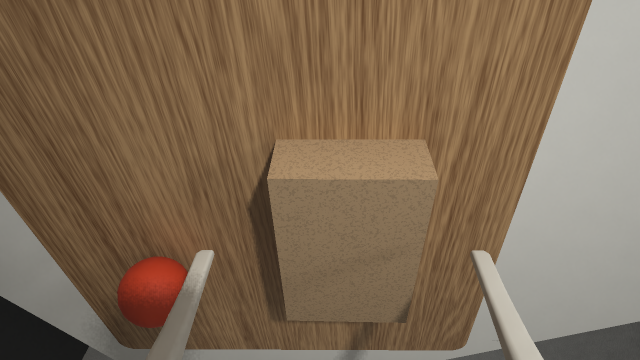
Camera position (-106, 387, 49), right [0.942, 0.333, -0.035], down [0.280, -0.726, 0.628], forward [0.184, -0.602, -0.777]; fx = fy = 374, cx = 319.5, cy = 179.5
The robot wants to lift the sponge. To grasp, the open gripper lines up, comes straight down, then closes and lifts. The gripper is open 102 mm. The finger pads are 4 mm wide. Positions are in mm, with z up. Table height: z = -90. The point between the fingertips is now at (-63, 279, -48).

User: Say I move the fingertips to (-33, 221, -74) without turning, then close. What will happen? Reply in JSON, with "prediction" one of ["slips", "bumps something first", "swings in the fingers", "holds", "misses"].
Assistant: {"prediction": "holds"}

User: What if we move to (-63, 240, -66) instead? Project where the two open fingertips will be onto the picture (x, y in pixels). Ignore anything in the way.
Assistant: (209, 273) and (414, 274)

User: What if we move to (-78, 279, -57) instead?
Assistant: (182, 227) and (431, 226)

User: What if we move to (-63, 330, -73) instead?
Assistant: (252, 120) and (532, 115)

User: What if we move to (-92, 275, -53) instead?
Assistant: (143, 232) and (396, 231)

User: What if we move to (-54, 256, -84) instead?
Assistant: (239, 229) and (438, 229)
